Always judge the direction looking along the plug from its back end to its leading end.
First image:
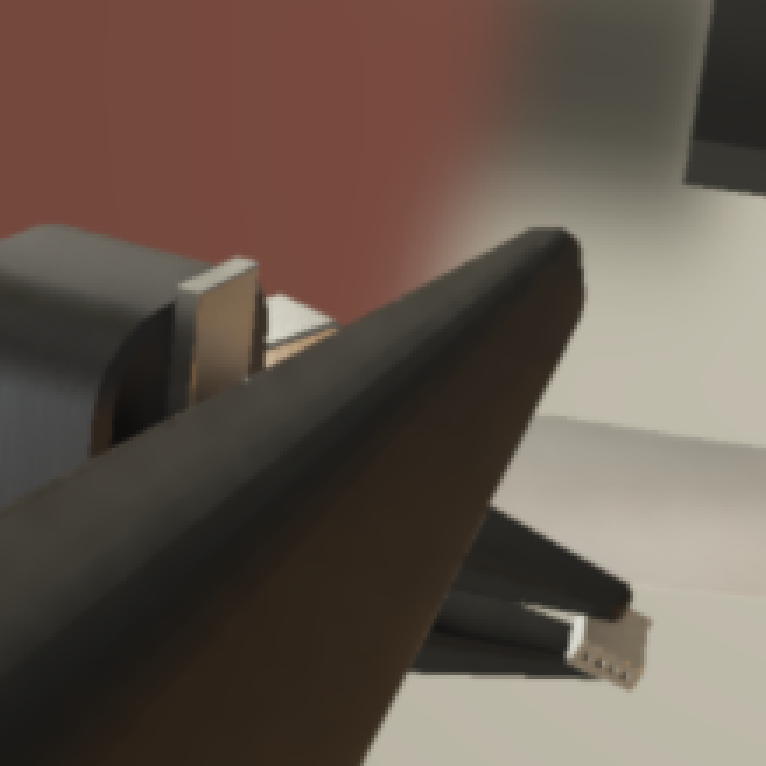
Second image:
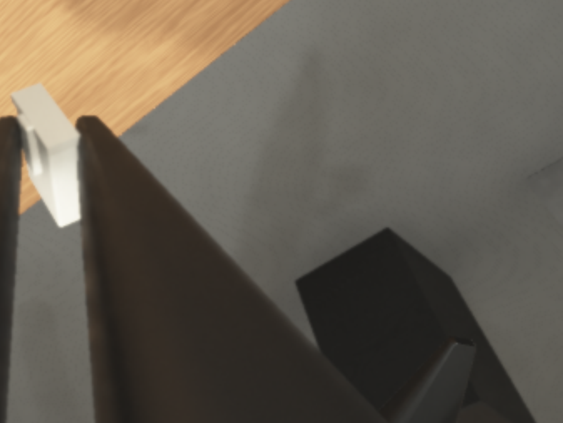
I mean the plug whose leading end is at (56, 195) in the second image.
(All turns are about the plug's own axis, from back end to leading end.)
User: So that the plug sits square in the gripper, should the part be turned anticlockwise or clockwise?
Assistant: clockwise
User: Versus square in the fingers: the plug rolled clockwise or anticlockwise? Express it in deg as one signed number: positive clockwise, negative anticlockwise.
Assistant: -24
